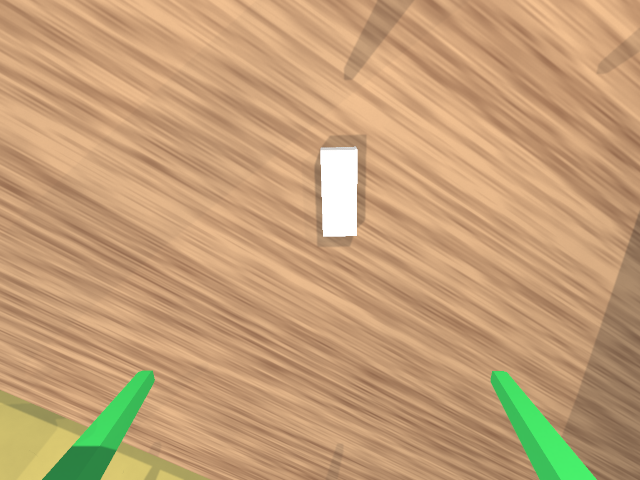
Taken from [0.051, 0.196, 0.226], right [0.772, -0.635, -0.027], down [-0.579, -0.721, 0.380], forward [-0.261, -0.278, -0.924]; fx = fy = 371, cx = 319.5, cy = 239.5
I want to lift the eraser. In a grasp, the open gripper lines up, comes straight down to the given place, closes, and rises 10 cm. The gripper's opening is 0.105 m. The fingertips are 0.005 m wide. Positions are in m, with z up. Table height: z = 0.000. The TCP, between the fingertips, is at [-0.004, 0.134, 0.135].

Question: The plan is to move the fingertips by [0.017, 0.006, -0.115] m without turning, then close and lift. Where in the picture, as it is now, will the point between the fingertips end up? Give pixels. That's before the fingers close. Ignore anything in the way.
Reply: [341, 213]

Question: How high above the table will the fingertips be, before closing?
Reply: 0.020 m

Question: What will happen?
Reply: The fingers miss it, and close on air.

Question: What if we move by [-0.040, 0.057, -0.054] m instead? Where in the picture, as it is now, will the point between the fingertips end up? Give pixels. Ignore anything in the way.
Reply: [168, 249]

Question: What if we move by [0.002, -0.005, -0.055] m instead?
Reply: [332, 291]

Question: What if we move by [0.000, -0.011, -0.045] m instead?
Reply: [339, 316]

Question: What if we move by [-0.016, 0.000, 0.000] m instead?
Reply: [281, 399]

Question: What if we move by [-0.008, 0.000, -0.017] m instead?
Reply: [303, 353]

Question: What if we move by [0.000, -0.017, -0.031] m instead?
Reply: [349, 347]

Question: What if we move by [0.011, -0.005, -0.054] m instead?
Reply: [349, 282]
